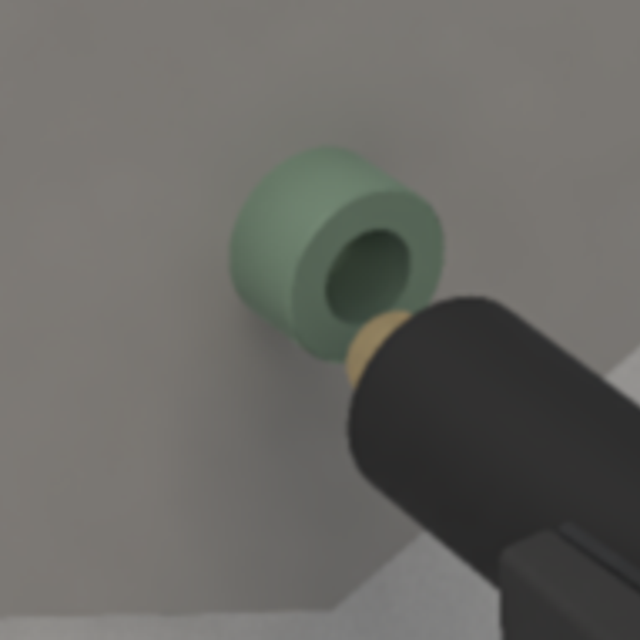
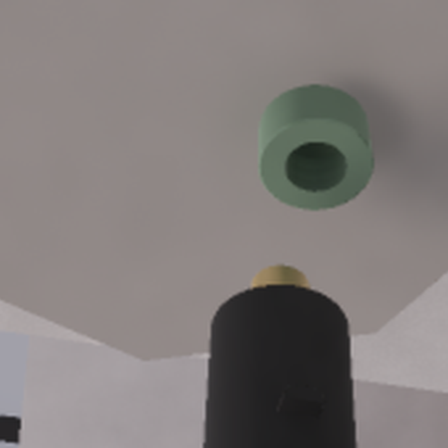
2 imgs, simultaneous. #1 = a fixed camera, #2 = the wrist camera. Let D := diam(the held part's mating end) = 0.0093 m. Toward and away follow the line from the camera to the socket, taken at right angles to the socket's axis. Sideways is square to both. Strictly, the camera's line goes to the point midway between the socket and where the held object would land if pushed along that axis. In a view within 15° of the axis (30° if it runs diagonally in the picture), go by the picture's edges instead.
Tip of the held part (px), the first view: [385, 353]
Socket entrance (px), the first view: [368, 277]
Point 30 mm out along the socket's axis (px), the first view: [543, 399]
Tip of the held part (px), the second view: [280, 284]
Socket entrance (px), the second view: [316, 167]
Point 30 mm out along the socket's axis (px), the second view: [323, 291]
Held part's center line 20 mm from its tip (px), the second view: [279, 383]
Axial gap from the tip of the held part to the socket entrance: 18.8 mm
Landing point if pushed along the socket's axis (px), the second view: [279, 210]
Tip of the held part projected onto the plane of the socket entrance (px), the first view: [279, 276]
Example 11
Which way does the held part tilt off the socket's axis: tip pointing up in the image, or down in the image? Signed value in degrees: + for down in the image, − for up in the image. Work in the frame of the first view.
-2
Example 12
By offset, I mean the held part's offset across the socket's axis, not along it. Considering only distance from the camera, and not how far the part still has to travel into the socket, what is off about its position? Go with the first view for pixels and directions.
It is too close to the camera
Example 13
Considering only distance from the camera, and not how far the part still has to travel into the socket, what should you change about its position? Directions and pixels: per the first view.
Move it farther from the camera
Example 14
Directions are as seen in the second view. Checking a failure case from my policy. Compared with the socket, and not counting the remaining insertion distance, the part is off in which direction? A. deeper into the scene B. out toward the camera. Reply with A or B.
A
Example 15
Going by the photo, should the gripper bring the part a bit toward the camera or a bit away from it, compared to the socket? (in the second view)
A bit toward the camera, 9.3 mm.
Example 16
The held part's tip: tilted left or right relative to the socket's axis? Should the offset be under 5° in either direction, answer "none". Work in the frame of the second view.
none
